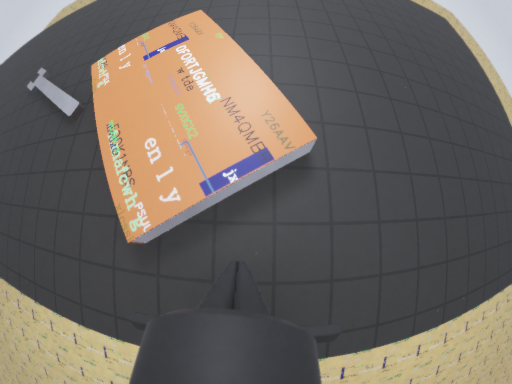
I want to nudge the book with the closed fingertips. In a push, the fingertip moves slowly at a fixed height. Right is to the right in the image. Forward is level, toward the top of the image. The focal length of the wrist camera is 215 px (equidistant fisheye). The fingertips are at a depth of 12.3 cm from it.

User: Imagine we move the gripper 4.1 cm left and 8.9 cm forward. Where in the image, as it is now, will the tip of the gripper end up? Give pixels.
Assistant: (184, 131)

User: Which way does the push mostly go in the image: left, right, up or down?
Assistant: up

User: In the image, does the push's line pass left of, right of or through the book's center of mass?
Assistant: Through it

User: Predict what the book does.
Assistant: It slides along with almost no turn.
